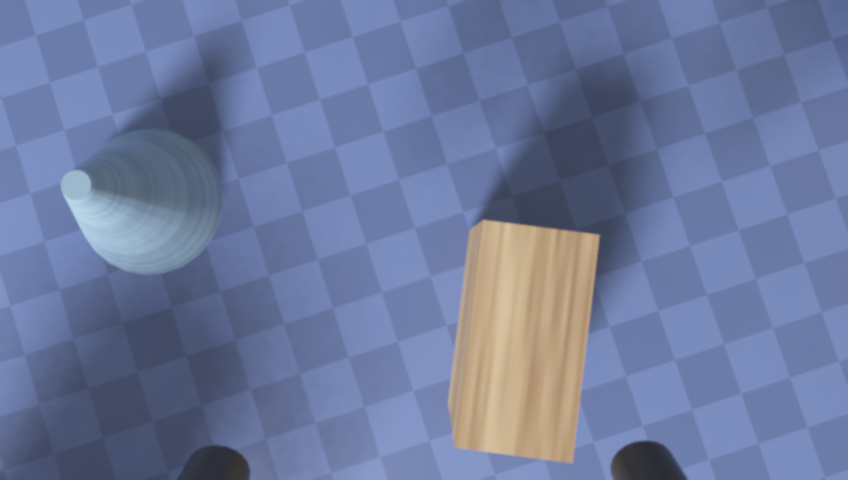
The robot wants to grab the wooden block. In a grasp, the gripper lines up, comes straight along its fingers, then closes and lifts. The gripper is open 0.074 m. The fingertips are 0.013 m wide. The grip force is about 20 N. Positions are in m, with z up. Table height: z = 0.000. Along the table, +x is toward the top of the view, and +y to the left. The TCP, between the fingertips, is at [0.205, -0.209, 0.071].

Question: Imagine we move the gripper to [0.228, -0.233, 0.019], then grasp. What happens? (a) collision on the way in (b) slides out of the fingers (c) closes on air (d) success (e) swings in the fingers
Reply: d
